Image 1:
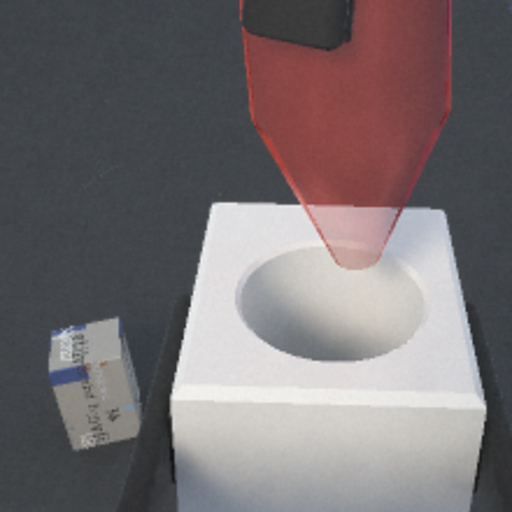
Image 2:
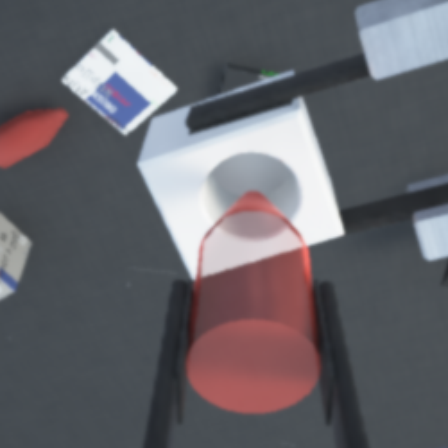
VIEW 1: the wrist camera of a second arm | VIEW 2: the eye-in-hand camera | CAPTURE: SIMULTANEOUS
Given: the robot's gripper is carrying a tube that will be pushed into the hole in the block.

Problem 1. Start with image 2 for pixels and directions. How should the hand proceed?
Swing the tube's tail end 6 degrees towards the camera, pivoting on its tip. Shift the tube 3.5 mm away from the camera. Then push it straight in.
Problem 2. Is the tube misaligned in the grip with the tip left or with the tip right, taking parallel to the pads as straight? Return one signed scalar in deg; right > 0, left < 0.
0
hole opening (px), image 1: (332, 294)
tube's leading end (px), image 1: (356, 257)
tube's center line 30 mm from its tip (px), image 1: (347, 60)
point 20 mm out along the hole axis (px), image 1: (338, 180)
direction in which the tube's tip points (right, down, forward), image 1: [0.06, 0.89, 0.45]
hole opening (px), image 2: (251, 197)
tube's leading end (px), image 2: (252, 200)
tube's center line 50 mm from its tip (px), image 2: (253, 337)
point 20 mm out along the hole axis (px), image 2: (251, 235)
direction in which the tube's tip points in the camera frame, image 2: [0.01, -0.53, 0.85]
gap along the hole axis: 8.1 mm
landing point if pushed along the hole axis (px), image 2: (252, 186)
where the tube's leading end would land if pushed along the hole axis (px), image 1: (354, 301)
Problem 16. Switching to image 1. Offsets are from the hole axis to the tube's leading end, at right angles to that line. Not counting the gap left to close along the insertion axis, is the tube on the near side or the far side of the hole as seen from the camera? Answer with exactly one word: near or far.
near
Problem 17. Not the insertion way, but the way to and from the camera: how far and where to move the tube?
1.4 mm farther from the camera
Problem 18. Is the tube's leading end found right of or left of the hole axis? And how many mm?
right, 3.2 mm
